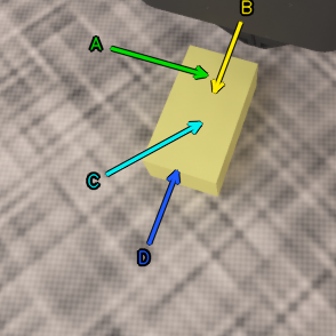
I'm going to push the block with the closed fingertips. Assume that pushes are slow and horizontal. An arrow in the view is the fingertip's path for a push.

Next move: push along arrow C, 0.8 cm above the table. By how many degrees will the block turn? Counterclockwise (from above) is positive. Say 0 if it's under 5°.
36
